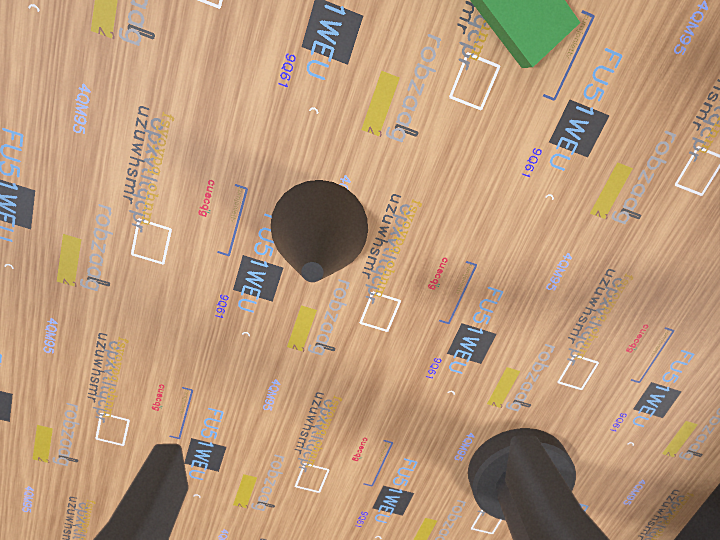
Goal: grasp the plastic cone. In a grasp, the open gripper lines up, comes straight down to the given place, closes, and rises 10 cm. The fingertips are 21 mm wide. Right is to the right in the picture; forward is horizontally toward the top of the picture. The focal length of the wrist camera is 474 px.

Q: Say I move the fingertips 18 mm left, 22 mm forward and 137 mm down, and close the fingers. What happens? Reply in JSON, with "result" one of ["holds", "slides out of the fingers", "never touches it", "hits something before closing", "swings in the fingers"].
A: {"result": "holds"}
